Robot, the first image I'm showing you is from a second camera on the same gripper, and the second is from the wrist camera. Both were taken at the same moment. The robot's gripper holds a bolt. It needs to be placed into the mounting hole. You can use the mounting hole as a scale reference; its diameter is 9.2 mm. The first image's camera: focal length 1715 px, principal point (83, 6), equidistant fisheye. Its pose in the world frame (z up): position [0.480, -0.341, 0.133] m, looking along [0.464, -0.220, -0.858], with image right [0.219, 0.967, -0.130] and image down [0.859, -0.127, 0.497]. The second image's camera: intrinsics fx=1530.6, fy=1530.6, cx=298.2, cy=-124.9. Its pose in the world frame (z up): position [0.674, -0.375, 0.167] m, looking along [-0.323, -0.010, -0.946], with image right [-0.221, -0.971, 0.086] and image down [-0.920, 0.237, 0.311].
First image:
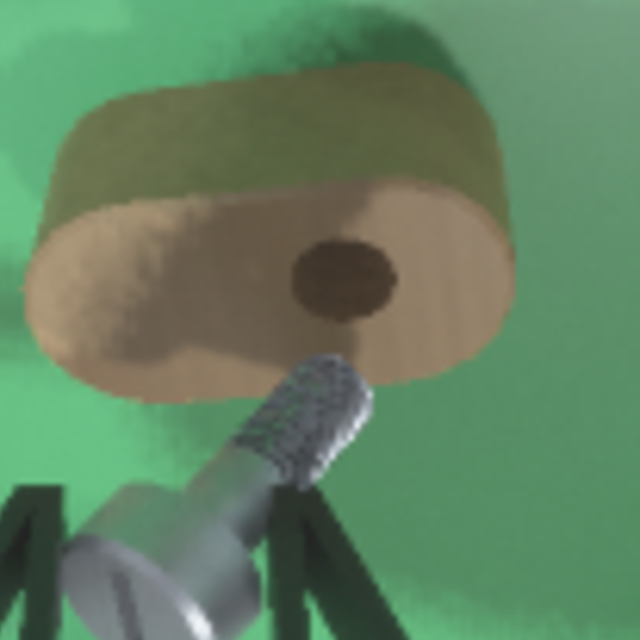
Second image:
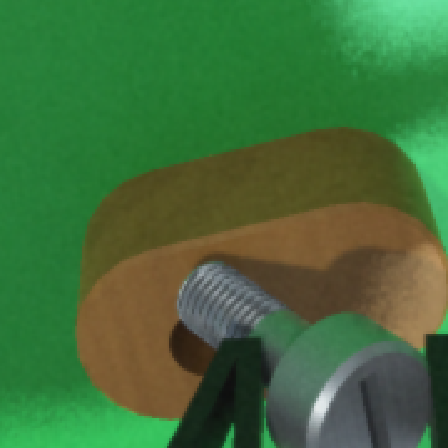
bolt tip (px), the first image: (337, 387)
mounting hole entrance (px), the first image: (343, 281)
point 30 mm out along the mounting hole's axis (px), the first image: (338, 541)
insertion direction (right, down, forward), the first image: [0.13, -0.50, 0.86]
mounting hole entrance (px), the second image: (209, 342)
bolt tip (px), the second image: (206, 294)
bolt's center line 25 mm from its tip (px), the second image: (344, 398)
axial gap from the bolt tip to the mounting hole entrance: 3.8 mm
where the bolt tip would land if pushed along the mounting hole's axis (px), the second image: (205, 274)
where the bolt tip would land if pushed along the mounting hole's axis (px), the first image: (337, 358)

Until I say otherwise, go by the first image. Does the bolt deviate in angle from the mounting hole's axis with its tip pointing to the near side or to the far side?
near side

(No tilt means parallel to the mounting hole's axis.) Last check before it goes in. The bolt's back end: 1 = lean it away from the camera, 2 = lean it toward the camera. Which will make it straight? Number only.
2

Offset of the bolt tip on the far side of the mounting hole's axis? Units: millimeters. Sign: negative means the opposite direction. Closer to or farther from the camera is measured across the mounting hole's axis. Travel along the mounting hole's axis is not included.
8.8

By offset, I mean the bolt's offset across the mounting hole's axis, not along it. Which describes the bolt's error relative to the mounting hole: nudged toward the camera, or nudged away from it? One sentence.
It's nudged away from the camera.

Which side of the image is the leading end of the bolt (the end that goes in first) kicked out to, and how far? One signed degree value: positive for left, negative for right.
-31°

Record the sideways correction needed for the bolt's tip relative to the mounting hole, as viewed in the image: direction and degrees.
Left, 31°
